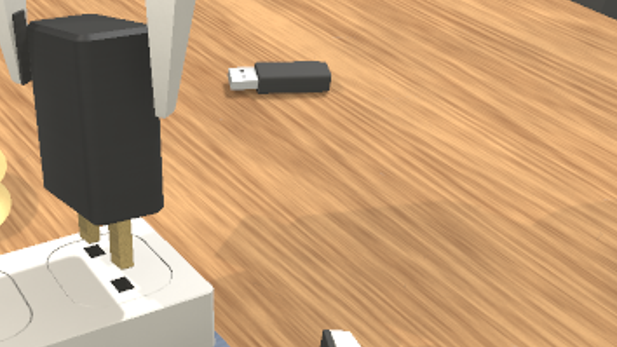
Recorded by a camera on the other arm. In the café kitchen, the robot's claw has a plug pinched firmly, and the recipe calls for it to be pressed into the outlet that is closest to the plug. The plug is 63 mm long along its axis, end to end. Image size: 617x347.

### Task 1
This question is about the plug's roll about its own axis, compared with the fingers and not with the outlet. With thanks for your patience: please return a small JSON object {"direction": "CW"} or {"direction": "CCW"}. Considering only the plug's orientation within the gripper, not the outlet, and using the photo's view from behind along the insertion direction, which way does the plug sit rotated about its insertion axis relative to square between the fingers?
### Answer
{"direction": "CW"}
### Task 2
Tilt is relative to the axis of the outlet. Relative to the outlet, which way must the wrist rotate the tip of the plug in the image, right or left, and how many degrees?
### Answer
Right, 2 degrees
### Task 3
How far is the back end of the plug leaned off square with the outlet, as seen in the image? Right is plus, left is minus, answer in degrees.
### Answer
2°
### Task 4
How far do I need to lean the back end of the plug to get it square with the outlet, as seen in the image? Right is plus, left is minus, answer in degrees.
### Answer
-2°
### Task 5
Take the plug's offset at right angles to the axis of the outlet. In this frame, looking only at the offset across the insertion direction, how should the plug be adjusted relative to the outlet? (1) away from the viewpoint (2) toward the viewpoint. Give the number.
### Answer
1
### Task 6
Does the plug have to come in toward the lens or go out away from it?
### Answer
out
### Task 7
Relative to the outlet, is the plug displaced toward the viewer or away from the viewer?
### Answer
Toward the viewer
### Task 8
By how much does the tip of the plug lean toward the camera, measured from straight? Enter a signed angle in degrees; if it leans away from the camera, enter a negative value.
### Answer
7°
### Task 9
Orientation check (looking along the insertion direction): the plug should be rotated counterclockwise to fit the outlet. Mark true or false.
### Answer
False
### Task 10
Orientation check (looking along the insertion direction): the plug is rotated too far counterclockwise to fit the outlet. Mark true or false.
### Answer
True
